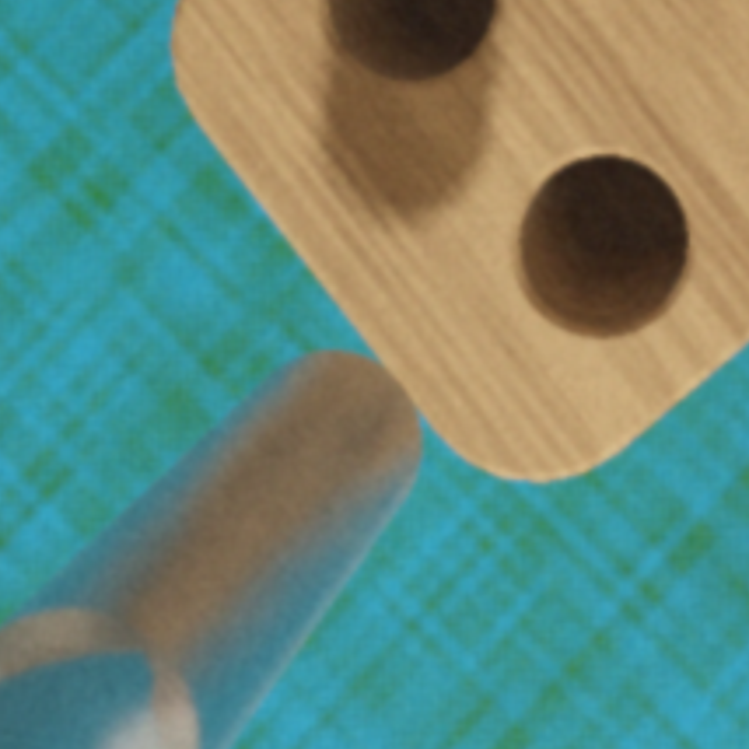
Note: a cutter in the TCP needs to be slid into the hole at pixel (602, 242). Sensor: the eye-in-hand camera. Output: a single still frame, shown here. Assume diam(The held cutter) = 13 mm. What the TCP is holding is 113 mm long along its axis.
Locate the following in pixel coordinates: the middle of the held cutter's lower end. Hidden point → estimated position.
[334, 440]
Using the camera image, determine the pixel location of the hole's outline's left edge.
[517, 242]
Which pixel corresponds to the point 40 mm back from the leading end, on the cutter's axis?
[133, 670]
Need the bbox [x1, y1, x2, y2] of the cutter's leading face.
[261, 364, 407, 516]
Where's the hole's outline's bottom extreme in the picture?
[601, 330]
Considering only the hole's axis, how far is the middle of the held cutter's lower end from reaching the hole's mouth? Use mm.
Unclear when looking along the axis: roughly 9 to 28 mm. A look from the side would help.
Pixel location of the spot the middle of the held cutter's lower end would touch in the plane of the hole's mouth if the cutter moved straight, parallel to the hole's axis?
[379, 388]
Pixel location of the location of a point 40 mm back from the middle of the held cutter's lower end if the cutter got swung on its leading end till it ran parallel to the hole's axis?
[135, 669]
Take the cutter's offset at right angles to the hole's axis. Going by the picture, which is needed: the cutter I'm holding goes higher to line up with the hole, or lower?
higher
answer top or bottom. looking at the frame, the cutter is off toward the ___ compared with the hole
bottom
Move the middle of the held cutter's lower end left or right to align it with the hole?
Right
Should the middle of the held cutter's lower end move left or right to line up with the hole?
Right
